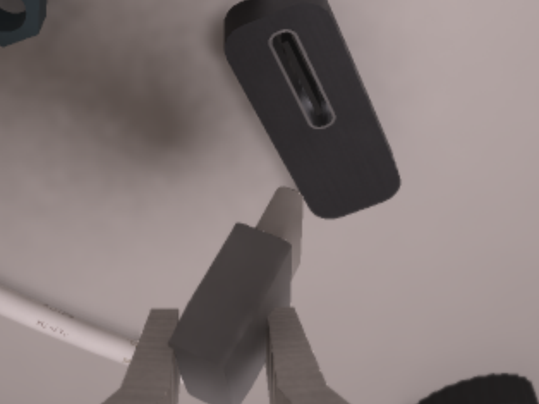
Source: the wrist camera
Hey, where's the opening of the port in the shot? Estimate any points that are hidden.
x=303, y=81
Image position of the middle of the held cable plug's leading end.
x=290, y=228
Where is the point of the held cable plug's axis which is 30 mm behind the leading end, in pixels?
x=206, y=378
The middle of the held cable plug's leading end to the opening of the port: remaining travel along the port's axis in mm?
40.6 mm
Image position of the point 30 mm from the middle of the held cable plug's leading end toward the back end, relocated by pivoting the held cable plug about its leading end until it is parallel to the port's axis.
x=307, y=376
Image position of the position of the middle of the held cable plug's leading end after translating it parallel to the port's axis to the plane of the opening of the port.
x=273, y=91
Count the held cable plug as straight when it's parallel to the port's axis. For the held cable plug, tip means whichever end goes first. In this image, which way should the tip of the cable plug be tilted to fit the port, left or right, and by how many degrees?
Left, 30.5 degrees
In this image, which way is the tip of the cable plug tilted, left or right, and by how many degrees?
Right, 30.5 degrees
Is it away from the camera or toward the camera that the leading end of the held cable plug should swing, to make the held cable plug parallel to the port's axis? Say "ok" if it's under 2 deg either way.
Away
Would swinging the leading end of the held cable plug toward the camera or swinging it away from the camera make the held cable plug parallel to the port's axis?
Away
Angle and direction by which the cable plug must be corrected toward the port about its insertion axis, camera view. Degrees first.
24.3° counterclockwise
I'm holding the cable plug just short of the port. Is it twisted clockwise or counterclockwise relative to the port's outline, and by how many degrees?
Clockwise, 24.3 degrees.
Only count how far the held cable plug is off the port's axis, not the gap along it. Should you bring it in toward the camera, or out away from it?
In toward the camera
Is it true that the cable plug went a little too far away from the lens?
Yes
